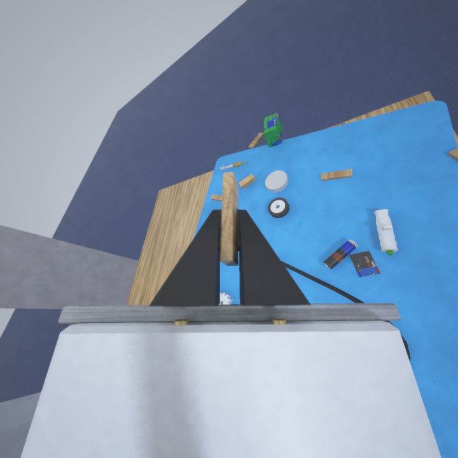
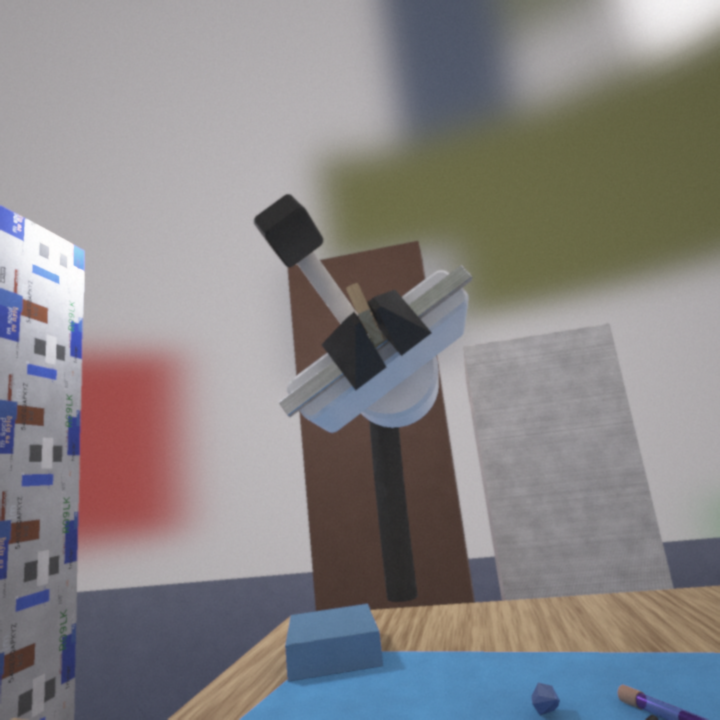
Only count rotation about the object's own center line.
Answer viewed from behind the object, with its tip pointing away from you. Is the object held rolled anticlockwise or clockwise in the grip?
anticlockwise

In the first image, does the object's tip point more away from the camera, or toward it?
away

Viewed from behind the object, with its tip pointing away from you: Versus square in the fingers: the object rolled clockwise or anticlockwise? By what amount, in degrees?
anticlockwise, 14°

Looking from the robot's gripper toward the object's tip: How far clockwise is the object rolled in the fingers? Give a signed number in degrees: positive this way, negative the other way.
-14
